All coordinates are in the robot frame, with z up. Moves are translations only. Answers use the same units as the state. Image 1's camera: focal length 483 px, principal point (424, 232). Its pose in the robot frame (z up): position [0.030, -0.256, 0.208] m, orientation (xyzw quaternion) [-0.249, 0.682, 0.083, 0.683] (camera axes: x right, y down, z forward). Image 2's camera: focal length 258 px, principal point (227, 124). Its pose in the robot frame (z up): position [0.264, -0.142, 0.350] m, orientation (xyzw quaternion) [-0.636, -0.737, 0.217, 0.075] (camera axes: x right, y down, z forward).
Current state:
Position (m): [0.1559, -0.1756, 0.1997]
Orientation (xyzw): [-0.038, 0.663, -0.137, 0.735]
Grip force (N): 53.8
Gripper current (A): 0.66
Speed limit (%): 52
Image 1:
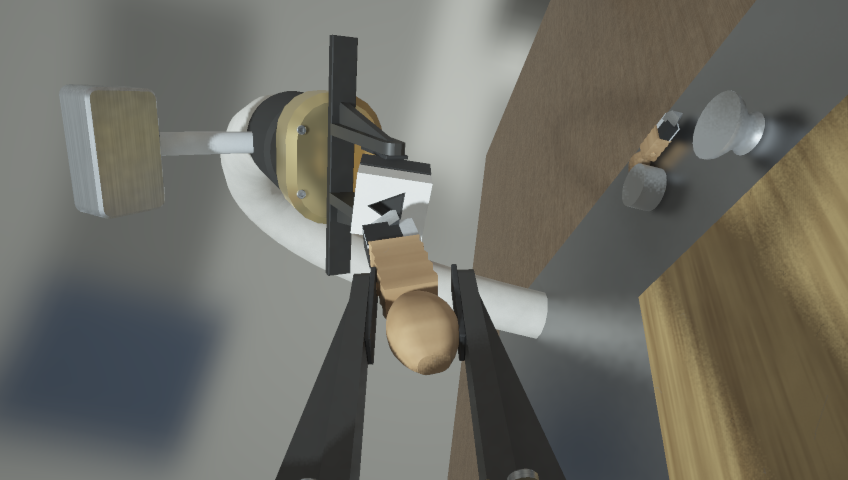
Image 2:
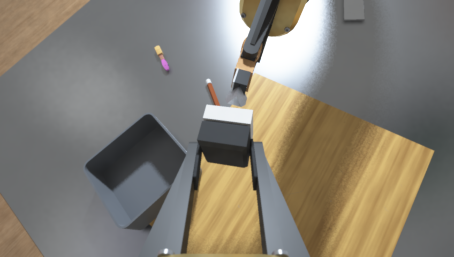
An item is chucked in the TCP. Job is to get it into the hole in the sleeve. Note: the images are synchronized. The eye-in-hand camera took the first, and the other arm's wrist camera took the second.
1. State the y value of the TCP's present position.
-0.1756
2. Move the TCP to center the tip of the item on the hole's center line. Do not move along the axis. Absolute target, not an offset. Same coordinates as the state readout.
[0.1561, -0.1758, 0.1977]
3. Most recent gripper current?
0.66 A
